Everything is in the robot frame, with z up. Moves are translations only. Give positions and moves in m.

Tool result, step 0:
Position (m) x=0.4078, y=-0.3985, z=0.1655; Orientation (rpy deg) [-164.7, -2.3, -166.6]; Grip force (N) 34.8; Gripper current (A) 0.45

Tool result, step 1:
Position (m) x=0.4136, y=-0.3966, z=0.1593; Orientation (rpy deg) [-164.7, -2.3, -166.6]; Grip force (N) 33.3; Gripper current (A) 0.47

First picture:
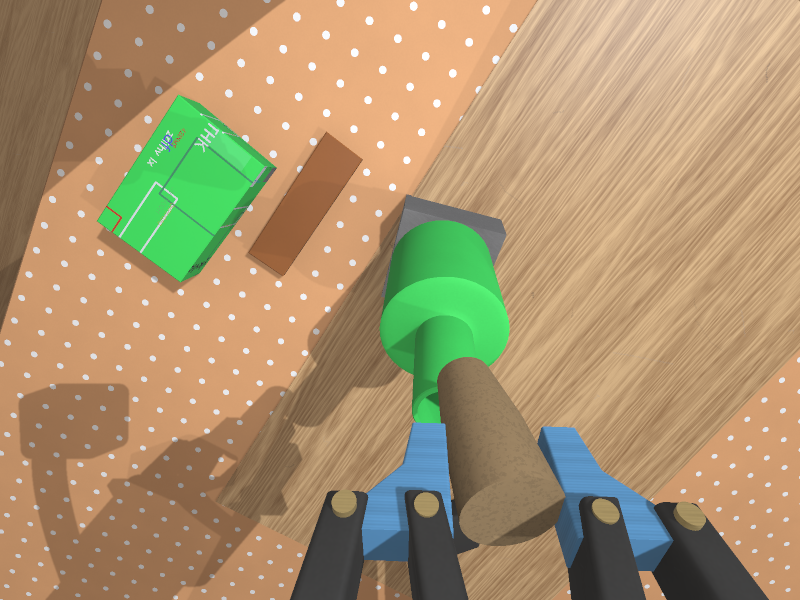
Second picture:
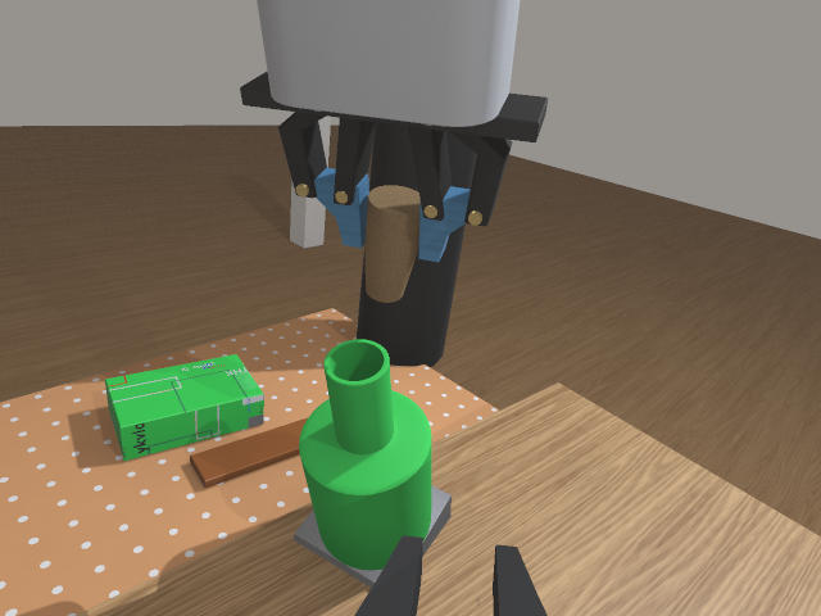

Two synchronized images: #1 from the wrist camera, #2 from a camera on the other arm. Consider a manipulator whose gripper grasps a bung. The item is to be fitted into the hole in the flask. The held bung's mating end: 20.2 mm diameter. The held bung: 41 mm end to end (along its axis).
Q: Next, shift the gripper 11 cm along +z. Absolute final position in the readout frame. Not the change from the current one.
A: x=0.4136, y=-0.3966, z=0.2693
